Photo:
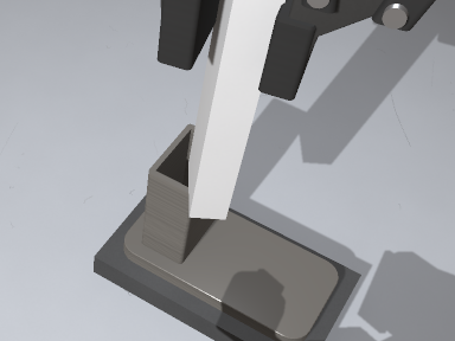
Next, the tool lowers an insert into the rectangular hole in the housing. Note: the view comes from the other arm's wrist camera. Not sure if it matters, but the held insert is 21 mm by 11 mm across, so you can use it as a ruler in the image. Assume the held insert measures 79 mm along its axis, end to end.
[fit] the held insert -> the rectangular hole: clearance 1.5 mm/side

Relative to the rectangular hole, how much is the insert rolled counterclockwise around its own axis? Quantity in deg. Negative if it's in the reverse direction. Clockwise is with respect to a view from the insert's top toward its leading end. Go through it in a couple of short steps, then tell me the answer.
Across its leading end, its midline runs from [188, 190] to [224, 192]
Matched to the rectangular hole, that would run from [191, 183] to [222, 199]
So it's rolled about 31° counterclockwise
Answer: 31
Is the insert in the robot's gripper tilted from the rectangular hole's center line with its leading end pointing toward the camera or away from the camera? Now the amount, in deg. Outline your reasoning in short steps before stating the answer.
Leading end at [206, 191]
50 mm back along its center line: [235, 61]
If it were straight, that would be at [233, 60]
The difference has a component of 0.8 px toward the camera
At about 2.64 px/mm, that's 0.8 / 2.64 = 0.3 mm
Its top leans asin(0.3 / 50) = 0° that way
Answer: 0 degrees
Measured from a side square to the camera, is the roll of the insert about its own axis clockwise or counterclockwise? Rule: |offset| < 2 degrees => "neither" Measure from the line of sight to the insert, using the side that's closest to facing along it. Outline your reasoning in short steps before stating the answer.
Across its leading end, its midline runs from [188, 190] to [224, 192]
Square to the camera, that would run from [188, 187] to [224, 195]
So it's rolled about 11° counterclockwise
Answer: counterclockwise
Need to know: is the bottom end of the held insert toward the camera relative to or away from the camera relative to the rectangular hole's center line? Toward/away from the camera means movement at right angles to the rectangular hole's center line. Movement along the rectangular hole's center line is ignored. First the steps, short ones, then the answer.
Leading end at [206, 191], rectangular hole at [191, 157]
Gap along the axis ≈ 12.1 mm
Pushed straight in, it lands at [201, 216]
Its miss has a component of 55.6 px toward the camera
Scale that way ≈ 2.29 px/mm
Offset = 55.6 / 2.29 = 24.3 mm
Answer: toward
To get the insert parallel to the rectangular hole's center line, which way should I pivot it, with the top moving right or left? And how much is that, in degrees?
1 degree left
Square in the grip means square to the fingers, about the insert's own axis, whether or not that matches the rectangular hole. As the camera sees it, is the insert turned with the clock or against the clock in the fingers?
against
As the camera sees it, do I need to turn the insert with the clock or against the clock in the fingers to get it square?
with
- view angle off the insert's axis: 41 degrees
